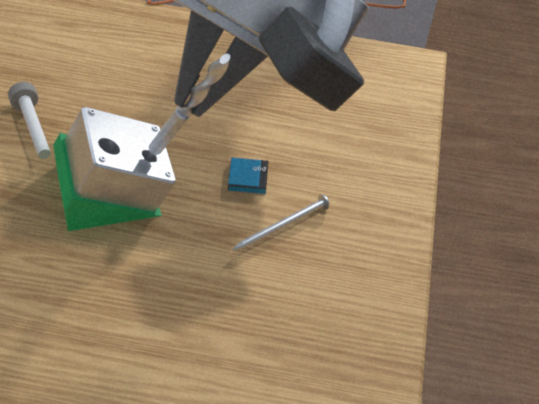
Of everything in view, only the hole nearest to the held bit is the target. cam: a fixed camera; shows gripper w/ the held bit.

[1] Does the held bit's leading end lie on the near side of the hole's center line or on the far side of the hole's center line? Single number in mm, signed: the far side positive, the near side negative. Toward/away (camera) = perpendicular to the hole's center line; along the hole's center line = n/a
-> -0.5
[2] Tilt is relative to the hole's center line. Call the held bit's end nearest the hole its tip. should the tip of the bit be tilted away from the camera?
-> no
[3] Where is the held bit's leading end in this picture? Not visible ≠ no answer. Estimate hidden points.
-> (154, 149)
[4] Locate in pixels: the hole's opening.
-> (149, 156)
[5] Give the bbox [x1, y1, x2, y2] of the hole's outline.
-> [141, 149, 157, 162]
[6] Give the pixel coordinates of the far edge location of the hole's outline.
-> (152, 152)
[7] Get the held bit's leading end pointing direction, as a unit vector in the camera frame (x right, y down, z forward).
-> [-0.48, 0.44, 0.76]
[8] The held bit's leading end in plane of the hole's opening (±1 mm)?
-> no
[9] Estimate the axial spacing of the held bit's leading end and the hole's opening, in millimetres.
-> 6.4 mm
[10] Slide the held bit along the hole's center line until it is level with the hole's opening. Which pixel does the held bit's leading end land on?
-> (149, 156)
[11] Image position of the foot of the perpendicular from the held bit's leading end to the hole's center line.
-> (154, 148)
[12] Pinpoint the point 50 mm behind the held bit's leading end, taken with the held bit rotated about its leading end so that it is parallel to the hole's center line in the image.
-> (194, 88)
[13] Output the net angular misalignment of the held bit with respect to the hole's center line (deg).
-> 18.7 degrees
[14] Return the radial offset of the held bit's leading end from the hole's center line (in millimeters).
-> 0.7 mm
